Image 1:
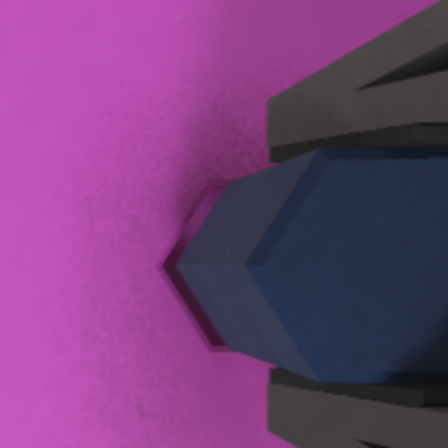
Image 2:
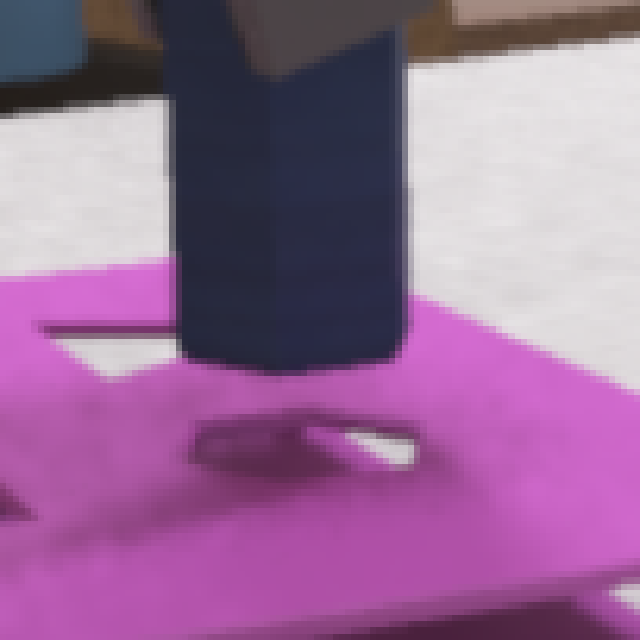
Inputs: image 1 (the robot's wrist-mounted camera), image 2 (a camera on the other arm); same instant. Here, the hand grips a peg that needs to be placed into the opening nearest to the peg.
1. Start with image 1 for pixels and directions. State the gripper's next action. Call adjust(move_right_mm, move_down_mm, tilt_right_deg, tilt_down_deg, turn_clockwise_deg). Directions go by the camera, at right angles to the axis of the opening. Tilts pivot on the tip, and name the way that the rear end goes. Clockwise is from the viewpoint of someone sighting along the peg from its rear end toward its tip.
adjust(-0.2, 0.1, 0, 0, 0)
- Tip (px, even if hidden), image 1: (280, 265)
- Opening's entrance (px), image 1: (264, 265)
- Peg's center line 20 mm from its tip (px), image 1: (321, 265)
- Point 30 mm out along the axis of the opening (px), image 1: (323, 265)
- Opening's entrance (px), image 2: (300, 441)
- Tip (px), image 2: (295, 349)
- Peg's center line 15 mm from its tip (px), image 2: (290, 177)
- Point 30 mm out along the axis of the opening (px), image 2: (289, 98)
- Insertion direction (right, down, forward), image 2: [0.05, 0.98, 0.19]
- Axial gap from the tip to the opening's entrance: 8 mm
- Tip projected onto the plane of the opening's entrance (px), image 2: (298, 441)
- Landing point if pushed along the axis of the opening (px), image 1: (266, 265)
